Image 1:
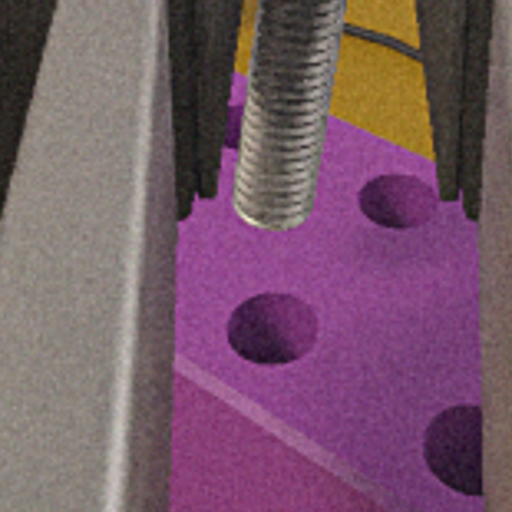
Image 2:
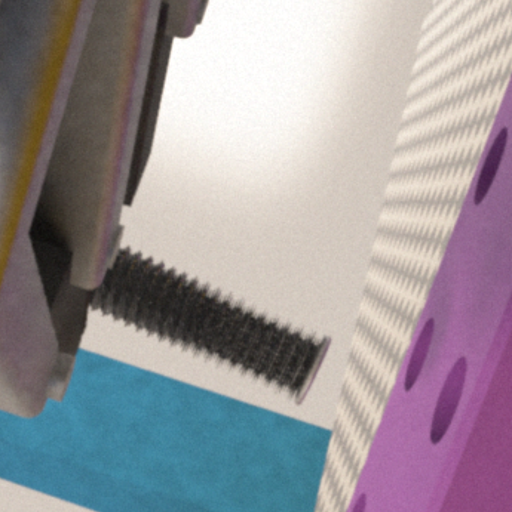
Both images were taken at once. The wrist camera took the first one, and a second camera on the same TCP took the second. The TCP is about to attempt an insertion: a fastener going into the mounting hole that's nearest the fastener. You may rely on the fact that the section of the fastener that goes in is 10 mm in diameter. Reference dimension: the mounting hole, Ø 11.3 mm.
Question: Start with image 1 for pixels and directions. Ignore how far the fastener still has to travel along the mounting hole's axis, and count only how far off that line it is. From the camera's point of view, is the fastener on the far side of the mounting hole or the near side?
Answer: The far side
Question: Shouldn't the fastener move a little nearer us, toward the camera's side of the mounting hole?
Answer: Yes
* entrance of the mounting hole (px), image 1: [272, 327]
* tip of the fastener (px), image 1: [272, 204]
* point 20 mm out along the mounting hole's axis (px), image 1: [271, 194]
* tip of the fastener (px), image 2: [315, 371]
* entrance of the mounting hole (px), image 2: [448, 400]
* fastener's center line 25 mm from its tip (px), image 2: [135, 289]
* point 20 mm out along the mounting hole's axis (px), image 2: [287, 349]
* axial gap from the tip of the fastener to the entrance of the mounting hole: 16 mm
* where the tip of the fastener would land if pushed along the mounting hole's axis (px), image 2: [438, 411]
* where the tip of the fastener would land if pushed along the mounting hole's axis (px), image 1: [273, 304]
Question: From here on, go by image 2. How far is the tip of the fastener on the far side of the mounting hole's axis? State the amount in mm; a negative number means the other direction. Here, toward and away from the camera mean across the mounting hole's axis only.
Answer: +3
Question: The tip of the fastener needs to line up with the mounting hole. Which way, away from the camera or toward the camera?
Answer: toward
